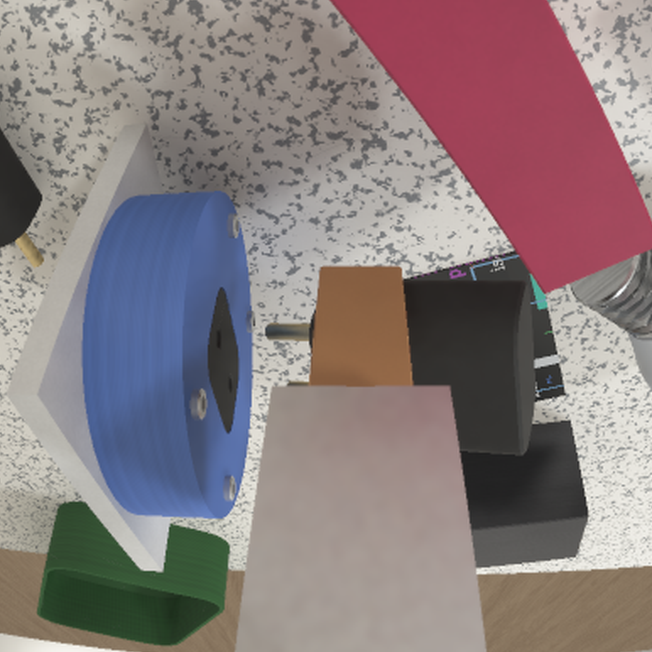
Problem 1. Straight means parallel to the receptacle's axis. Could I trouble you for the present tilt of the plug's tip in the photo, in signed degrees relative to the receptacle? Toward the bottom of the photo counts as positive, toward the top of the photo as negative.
-2°

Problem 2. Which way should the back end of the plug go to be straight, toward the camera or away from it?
Away from the camera, by 22°.

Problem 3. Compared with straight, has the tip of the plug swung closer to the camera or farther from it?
farther

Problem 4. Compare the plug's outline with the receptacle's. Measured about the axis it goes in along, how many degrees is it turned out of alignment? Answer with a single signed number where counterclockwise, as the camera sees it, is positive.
-13 degrees
